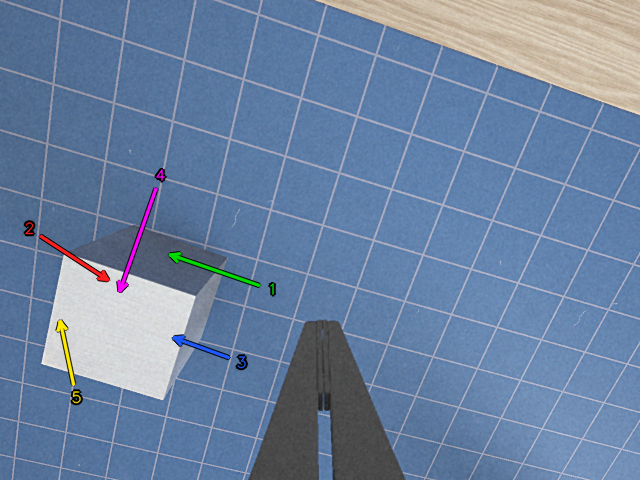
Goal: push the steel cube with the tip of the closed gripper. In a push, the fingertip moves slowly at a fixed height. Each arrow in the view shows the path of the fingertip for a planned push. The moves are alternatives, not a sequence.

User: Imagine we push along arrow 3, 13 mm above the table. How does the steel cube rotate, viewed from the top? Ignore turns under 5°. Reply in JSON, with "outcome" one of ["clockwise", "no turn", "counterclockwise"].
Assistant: {"outcome": "clockwise"}

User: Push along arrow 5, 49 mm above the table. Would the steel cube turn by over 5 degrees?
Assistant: Yes.

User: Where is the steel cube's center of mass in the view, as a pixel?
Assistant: [146, 303]

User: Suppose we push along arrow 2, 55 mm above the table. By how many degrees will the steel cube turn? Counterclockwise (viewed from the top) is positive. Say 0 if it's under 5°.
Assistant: -21
